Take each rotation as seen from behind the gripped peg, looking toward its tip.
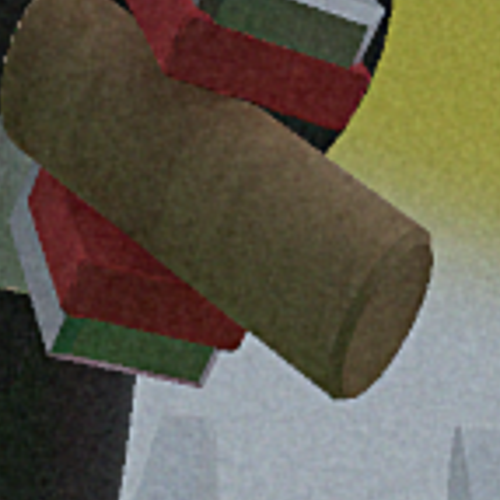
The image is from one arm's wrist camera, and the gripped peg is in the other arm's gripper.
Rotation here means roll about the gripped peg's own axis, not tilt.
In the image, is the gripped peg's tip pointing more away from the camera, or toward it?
Toward
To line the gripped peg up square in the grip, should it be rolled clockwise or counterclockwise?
Counterclockwise
